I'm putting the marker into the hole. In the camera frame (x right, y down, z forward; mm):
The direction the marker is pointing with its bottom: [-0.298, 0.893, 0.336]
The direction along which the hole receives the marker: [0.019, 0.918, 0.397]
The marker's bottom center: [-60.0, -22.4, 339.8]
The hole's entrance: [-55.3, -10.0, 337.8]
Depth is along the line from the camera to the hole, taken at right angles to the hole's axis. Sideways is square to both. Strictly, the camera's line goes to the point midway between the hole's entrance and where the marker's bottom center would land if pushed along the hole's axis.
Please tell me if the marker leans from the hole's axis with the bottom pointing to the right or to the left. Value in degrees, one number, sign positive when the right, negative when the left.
-19

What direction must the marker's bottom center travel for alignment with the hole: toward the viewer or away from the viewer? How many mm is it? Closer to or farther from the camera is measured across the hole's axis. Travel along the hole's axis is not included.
7.4 mm toward

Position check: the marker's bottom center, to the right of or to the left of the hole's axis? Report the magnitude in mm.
3.2 mm left
